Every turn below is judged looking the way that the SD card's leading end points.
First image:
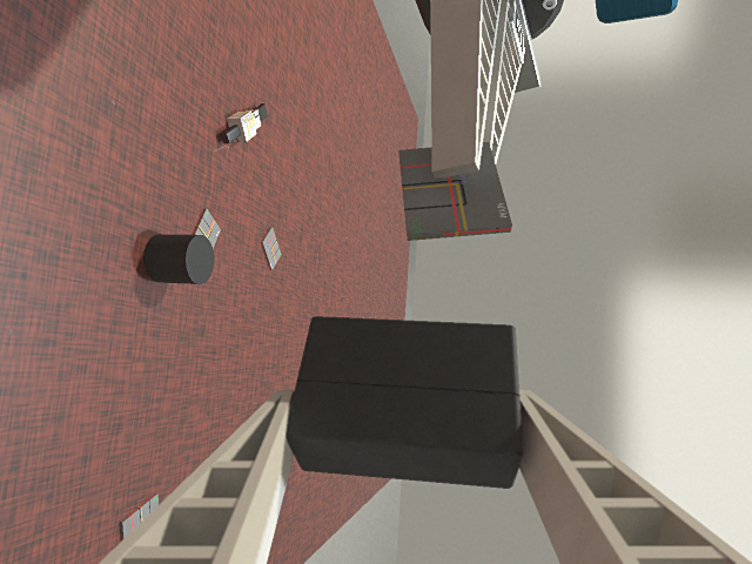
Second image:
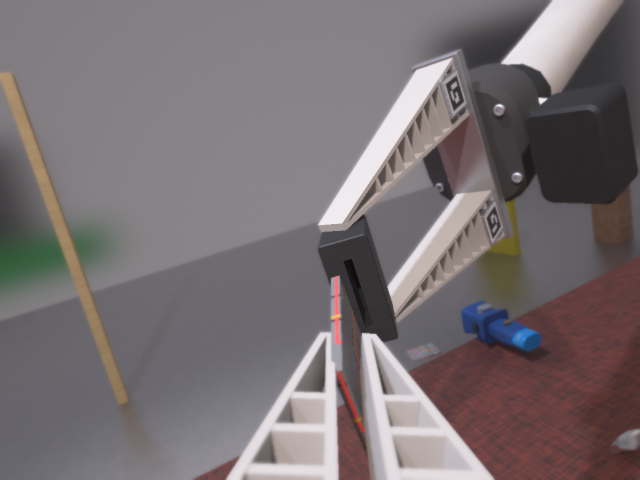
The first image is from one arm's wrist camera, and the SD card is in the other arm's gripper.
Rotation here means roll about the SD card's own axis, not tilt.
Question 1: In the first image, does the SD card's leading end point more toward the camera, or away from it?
toward
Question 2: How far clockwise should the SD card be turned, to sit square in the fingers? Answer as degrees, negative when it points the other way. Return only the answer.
20
